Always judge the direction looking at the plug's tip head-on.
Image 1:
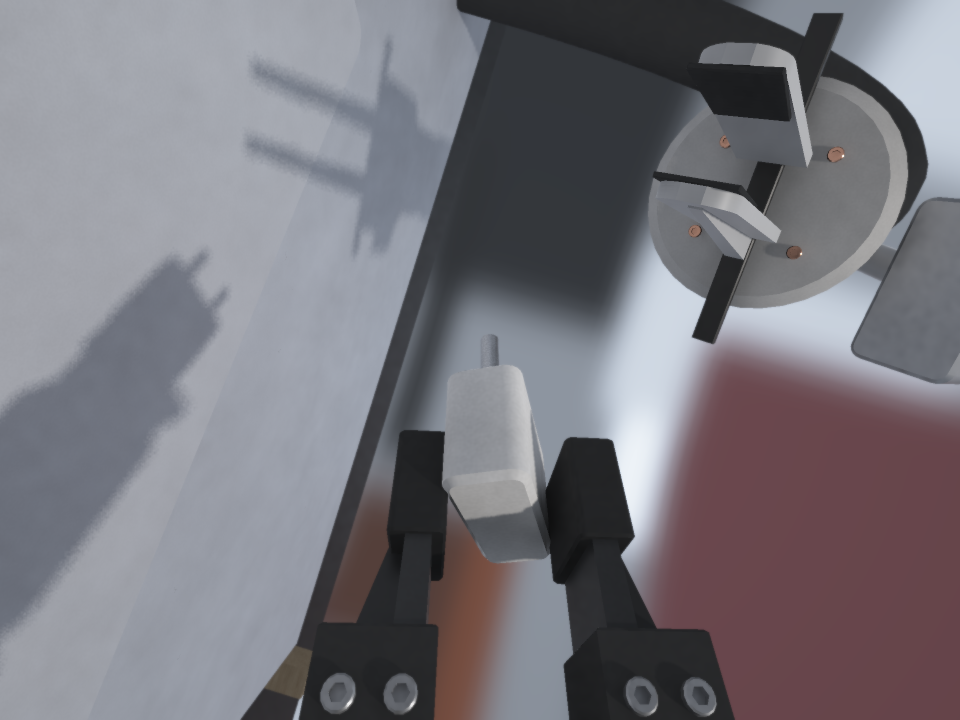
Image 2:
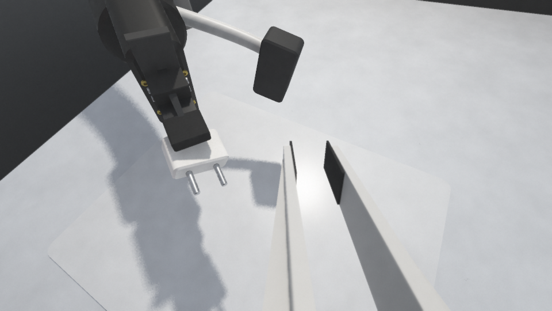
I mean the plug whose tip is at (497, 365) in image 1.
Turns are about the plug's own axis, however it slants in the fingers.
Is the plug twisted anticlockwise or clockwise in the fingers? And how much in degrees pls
17.8 deg clockwise
